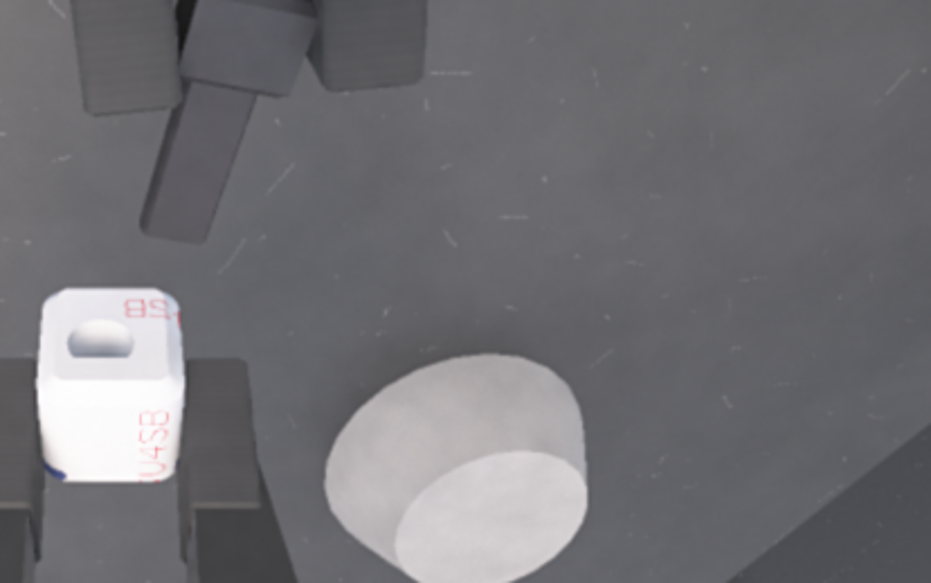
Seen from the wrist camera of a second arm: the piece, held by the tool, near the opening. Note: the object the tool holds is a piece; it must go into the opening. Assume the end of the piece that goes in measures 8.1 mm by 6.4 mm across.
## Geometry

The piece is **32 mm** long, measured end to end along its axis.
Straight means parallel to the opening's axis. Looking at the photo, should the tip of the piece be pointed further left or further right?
It should be pointed further right.

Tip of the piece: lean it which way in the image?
Right

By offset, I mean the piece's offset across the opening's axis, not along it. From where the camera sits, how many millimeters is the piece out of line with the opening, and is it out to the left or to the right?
9 mm, to the right

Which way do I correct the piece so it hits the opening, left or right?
left

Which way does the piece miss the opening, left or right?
right

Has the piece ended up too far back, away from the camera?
No

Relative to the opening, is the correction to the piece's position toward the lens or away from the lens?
Away from the lens
